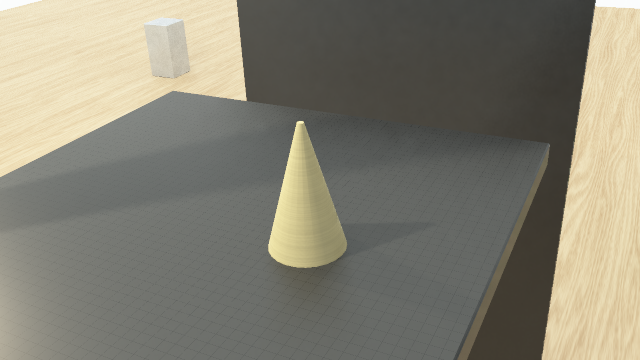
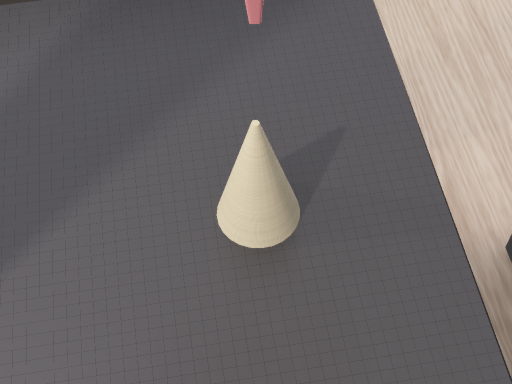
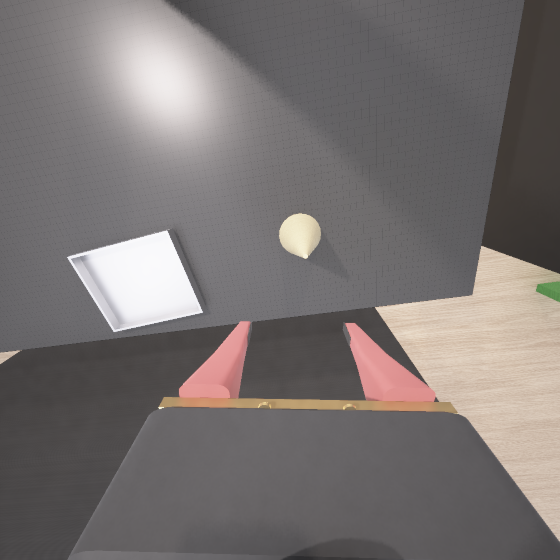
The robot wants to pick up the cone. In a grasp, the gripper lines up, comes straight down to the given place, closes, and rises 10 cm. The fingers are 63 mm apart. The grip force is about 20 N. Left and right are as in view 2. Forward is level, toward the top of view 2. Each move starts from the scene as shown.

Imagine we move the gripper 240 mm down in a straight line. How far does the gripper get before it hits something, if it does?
About 190 mm

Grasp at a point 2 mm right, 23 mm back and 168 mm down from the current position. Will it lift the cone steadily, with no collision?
No.

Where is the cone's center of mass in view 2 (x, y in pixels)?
[257, 190]

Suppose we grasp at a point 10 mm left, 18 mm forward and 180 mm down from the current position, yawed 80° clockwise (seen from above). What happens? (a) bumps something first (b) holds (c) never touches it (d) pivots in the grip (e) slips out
b

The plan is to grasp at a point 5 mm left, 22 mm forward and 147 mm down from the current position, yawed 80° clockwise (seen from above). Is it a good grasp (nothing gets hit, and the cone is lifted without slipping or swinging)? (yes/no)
no

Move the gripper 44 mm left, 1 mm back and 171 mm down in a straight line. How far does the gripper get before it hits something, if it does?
All the way
